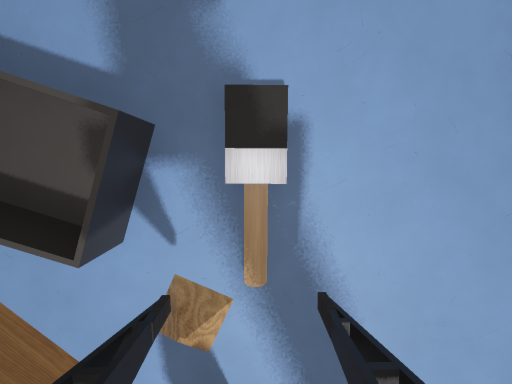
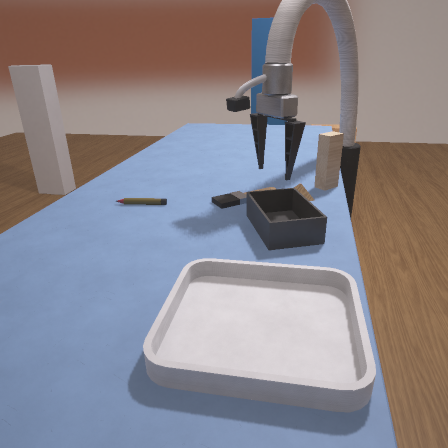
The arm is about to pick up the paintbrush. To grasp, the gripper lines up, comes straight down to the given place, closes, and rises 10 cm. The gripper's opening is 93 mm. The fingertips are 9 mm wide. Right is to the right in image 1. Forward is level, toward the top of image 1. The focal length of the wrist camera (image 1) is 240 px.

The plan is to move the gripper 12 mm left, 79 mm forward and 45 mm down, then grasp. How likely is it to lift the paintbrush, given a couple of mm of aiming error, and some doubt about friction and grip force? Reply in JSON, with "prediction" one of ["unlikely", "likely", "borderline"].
{"prediction": "likely"}

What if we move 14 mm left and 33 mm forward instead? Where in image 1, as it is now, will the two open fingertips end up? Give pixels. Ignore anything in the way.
(146, 252) and (296, 249)

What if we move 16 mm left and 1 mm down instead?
(146, 302) and (291, 299)

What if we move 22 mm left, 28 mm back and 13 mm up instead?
(128, 360) and (284, 357)
